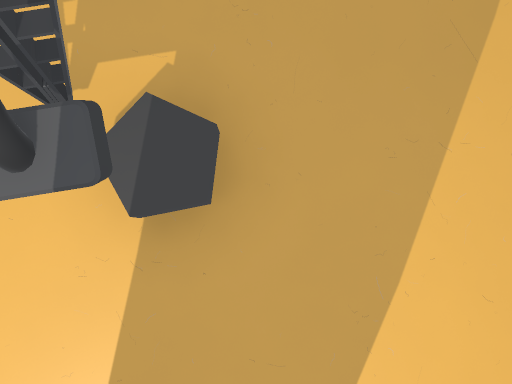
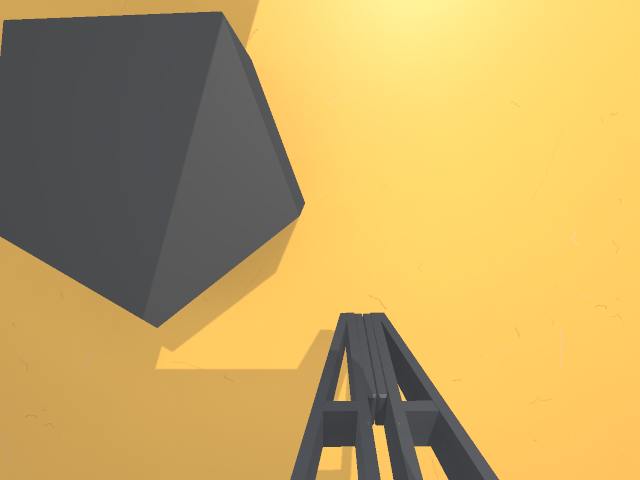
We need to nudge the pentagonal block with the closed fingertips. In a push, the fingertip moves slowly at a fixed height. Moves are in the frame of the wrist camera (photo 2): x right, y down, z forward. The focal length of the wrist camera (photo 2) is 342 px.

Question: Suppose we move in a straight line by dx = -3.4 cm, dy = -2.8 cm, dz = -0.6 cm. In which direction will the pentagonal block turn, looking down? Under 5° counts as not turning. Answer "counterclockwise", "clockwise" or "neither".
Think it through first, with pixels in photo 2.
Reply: The push goes from (361, 326) to (209, 206).
In photo 2, it goes mostly left.
The center of mass is at (165, 169).
The push's line passes through the center of mass.
Pushing left, through the center of mass, slides it with almost no turn.
Answer: neither

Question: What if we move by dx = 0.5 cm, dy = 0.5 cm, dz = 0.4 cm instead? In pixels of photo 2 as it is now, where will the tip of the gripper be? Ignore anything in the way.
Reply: (377, 342)
